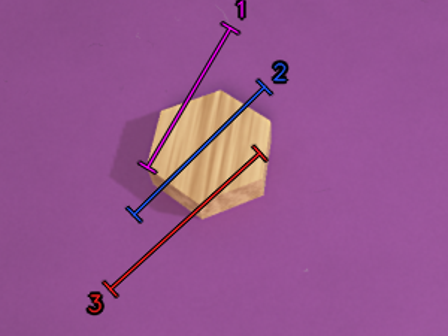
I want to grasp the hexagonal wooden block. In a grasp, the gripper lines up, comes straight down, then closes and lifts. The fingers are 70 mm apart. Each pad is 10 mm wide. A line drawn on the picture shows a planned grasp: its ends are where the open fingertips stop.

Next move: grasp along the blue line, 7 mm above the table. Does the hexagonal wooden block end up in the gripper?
Yes
